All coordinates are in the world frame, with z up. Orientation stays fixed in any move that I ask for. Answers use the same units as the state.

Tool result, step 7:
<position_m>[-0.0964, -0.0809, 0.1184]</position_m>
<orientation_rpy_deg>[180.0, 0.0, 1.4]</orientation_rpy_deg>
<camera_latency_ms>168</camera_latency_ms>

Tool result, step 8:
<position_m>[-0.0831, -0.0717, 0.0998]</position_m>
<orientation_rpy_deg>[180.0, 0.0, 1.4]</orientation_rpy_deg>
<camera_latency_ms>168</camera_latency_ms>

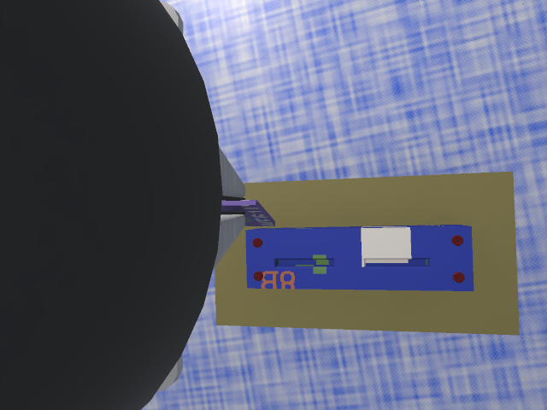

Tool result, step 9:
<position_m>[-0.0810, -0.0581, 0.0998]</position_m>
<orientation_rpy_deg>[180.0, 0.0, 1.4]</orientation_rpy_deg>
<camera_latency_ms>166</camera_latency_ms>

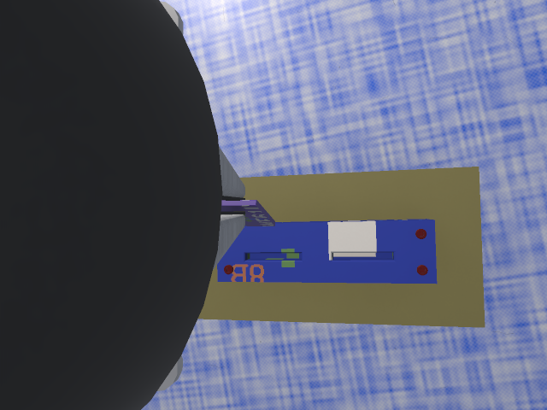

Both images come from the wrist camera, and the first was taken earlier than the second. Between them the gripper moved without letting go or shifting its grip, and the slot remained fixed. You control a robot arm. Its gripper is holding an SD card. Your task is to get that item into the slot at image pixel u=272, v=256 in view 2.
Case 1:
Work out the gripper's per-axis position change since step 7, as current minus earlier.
[0.0154, 0.0228, -0.0186]
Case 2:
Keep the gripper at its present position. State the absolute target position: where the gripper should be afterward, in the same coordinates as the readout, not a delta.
[-0.0810, -0.0581, 0.0998]
